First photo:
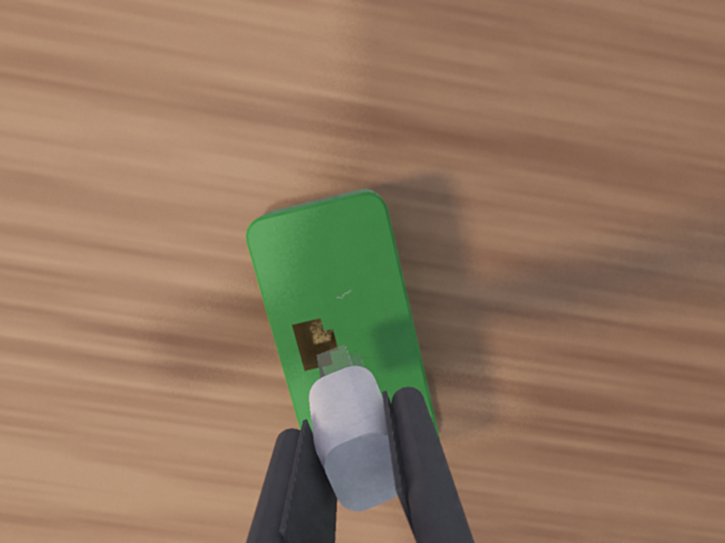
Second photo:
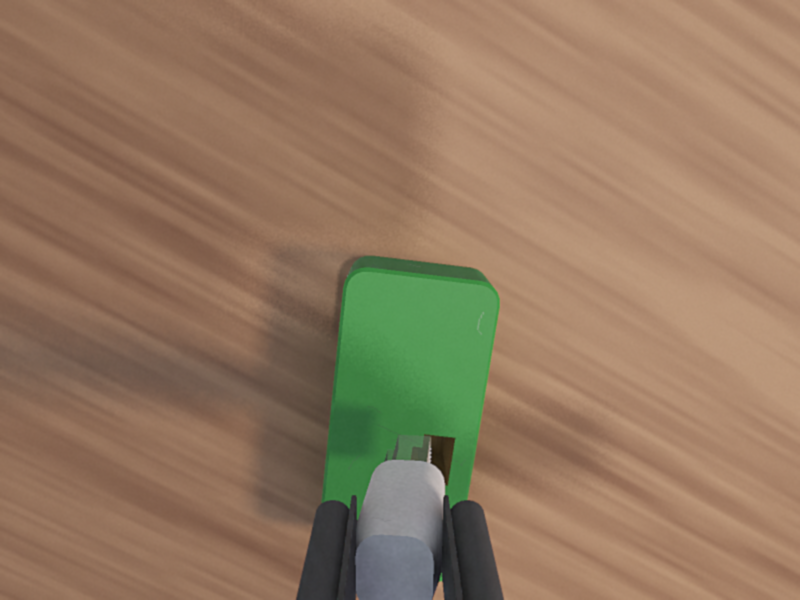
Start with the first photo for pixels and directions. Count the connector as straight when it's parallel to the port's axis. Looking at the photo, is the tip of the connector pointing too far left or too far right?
It's pointing too far left.
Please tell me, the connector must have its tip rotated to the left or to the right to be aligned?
To the right.
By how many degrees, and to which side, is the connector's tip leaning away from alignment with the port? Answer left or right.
7 degrees, left
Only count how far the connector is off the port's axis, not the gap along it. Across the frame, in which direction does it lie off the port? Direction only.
right
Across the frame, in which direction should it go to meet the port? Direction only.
left
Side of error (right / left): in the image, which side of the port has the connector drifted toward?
Right
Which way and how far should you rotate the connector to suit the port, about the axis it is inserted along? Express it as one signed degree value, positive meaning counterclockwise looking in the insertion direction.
-7°
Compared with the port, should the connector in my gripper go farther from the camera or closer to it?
It should go closer to the camera.
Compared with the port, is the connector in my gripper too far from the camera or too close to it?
It's too far from the camera.
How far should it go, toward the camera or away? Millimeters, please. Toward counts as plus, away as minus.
+2.0 mm
